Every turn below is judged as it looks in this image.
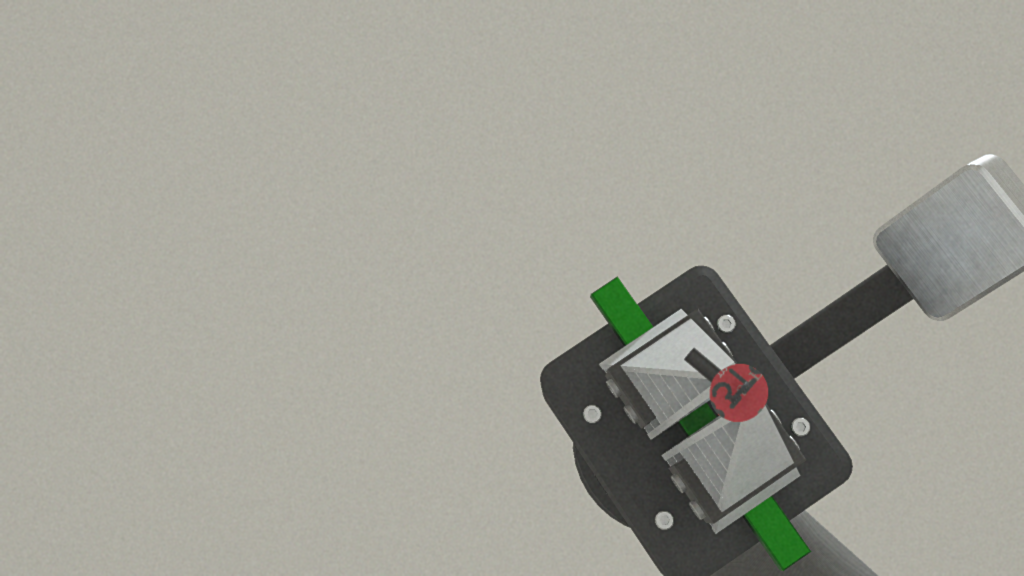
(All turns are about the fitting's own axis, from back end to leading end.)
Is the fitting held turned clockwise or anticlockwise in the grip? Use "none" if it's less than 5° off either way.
anticlockwise
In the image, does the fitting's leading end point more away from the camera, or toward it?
toward
